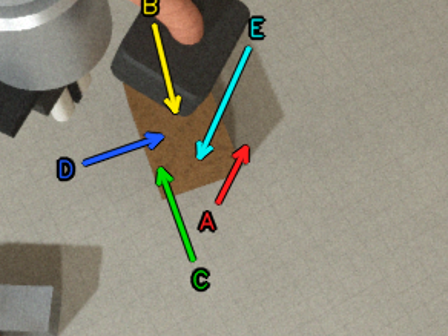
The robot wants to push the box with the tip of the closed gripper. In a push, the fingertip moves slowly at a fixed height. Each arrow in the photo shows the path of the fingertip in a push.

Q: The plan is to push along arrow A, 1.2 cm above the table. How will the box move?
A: It slides, and turns counterclockwise by about 30° (seen from above).
